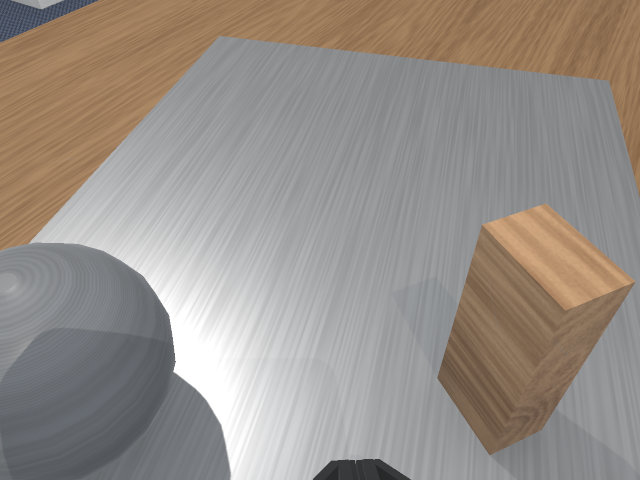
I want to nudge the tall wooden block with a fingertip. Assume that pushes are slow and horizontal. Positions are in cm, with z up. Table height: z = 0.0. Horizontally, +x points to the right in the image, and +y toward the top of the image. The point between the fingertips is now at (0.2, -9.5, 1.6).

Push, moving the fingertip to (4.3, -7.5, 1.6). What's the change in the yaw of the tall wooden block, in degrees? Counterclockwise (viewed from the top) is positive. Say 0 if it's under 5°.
39

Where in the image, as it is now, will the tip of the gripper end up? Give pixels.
(508, 399)

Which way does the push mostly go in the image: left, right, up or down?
right
